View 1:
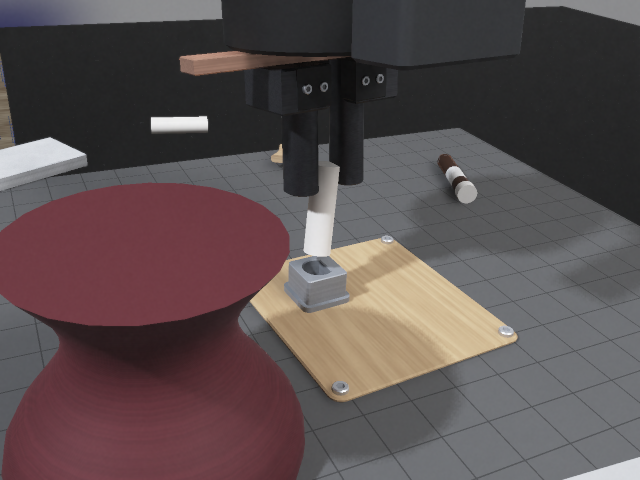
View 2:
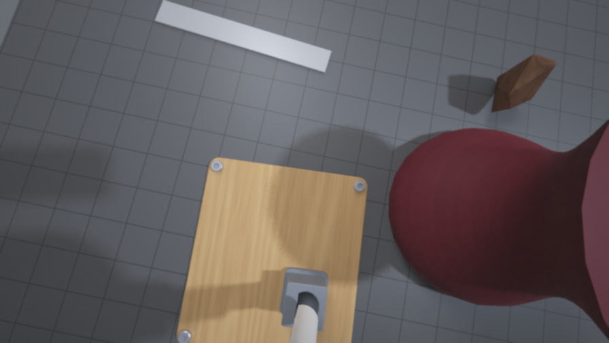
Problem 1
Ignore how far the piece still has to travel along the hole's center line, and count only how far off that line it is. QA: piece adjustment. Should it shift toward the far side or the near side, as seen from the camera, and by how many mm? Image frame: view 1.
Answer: Near side, 2 mm
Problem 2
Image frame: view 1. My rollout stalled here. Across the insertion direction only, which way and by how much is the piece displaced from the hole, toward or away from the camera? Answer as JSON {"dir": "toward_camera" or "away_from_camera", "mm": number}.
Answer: {"dir": "away_from_camera", "mm": 2}
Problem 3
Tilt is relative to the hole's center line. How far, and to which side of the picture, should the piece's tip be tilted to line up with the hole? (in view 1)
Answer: 3° to the right
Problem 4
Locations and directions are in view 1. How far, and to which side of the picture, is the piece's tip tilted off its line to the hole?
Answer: 3° to the left
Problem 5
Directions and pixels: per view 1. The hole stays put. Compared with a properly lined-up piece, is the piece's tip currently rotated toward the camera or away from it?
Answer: The tip is rotated 11° toward the camera.
